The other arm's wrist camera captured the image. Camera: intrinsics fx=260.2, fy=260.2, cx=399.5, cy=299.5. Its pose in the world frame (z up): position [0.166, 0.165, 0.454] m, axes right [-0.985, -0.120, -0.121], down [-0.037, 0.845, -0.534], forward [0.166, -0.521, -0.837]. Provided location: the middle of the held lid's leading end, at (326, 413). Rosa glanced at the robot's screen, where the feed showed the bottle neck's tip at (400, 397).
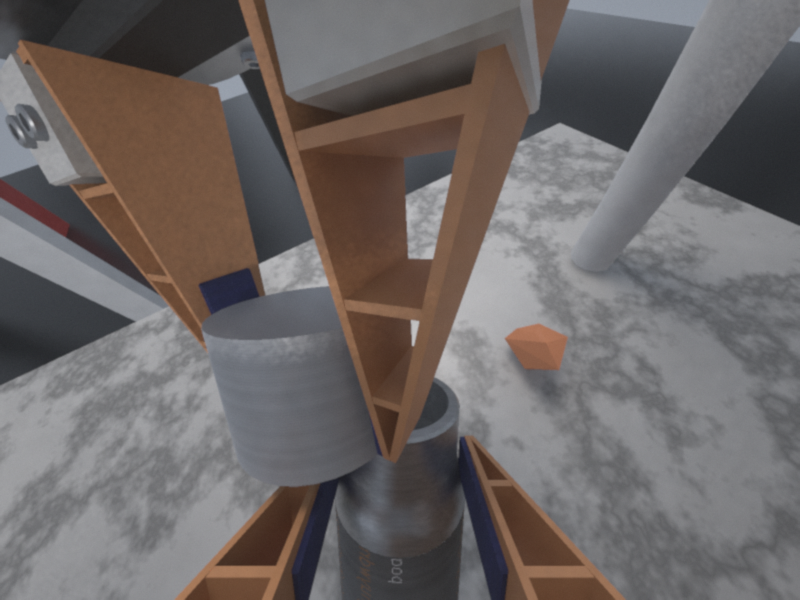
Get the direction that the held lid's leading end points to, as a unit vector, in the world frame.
[-0.05, 0.67, -0.74]
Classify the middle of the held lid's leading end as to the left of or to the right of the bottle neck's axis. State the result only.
Left
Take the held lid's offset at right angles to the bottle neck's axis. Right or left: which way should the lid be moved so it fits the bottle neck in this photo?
right
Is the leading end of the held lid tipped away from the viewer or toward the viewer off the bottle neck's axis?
Away
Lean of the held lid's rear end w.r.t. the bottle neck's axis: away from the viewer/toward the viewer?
Toward
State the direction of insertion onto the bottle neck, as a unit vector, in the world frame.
[0.00, 0.71, -0.70]
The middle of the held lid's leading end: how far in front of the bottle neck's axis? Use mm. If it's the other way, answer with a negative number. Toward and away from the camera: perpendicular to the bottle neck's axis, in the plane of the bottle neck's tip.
8
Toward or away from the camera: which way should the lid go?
Away from the camera
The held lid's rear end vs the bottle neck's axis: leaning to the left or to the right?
Left
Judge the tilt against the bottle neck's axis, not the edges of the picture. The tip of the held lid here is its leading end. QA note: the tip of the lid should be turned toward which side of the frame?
Left
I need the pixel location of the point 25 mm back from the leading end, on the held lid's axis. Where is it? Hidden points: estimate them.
(312, 323)
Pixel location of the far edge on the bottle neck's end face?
(393, 370)
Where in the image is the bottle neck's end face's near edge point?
(410, 438)
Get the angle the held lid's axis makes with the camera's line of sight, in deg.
54°
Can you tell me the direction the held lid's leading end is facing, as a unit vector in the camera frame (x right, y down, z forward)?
[0.06, 0.96, 0.26]
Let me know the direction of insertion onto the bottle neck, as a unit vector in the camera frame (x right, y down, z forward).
[0.00, 0.98, 0.22]
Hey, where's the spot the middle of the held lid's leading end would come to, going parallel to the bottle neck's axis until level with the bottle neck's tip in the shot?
(326, 421)
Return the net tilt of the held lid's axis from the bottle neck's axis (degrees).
4°
